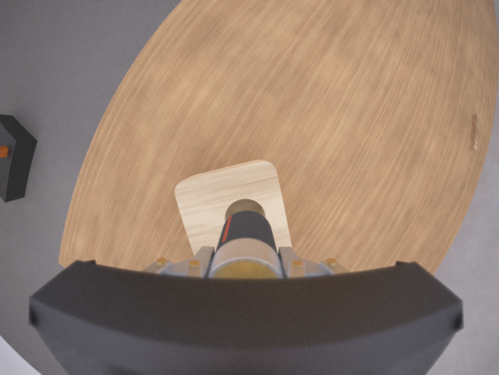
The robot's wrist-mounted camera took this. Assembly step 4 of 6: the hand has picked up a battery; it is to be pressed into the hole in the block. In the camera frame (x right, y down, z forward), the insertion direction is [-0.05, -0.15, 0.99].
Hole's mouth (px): (245, 219)
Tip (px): (247, 234)
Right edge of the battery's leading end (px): (271, 231)
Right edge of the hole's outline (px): (265, 216)
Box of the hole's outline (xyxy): [224, 198, 265, 238]
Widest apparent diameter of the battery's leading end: 50 px
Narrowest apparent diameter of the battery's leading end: 45 px
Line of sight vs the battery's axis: 23°
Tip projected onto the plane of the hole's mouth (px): (245, 218)
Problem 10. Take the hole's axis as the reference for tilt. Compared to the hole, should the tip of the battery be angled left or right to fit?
Left.
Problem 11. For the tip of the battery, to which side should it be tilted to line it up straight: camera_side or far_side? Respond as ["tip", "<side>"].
["tip", "far_side"]
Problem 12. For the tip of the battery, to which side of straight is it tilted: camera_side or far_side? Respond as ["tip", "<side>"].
["tip", "camera_side"]
